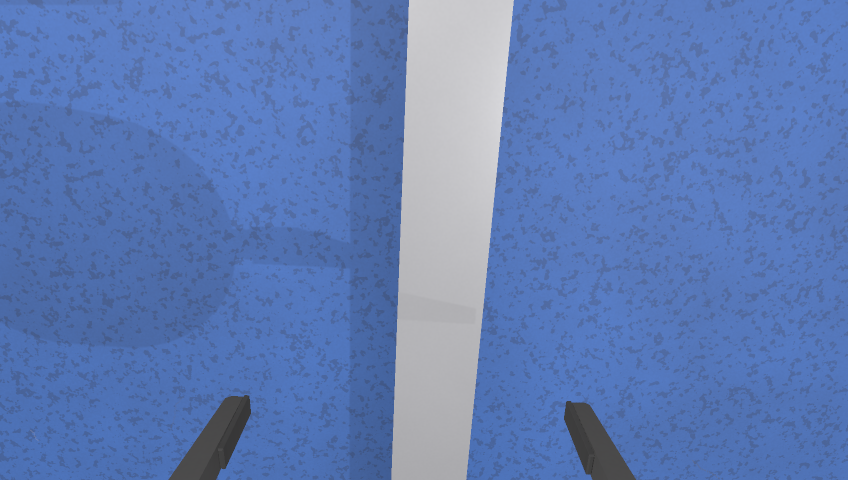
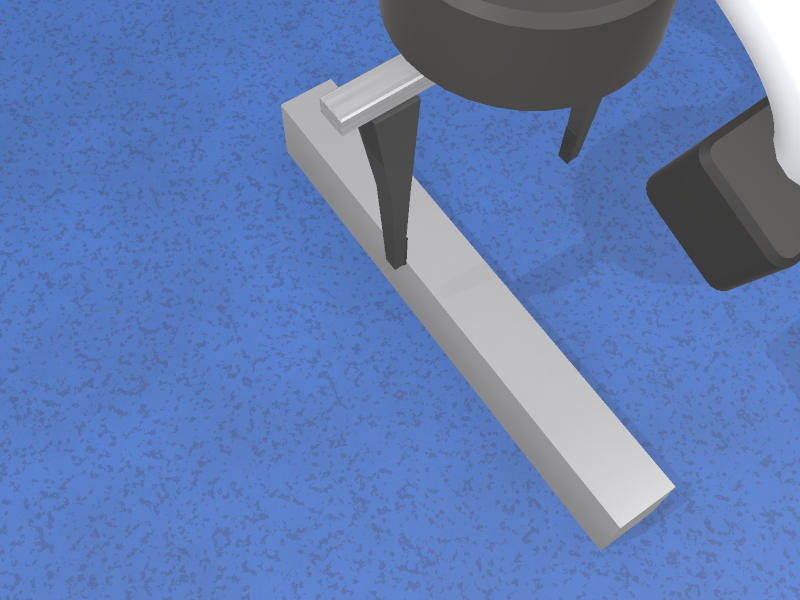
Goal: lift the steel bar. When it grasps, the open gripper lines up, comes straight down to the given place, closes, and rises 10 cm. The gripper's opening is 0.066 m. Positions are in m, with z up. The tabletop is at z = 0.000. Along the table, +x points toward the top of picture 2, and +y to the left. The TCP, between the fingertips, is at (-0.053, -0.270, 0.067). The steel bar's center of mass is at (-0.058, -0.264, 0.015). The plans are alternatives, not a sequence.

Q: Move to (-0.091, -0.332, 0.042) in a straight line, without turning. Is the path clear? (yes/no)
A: yes

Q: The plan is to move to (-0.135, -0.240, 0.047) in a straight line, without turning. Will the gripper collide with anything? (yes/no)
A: no

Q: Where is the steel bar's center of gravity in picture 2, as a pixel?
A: (455, 296)

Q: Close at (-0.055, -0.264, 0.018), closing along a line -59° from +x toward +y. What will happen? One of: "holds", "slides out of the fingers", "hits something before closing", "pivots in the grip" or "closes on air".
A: holds

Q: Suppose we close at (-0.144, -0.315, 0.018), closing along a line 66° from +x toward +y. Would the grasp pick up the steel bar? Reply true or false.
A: false

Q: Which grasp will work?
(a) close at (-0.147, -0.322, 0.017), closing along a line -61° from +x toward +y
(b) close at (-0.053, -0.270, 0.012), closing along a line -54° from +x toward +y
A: (b)

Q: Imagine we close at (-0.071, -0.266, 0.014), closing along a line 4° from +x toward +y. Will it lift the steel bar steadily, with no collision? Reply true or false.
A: false

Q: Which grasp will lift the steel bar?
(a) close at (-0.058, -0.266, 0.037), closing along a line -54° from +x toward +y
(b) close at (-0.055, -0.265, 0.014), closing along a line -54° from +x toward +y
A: (b)
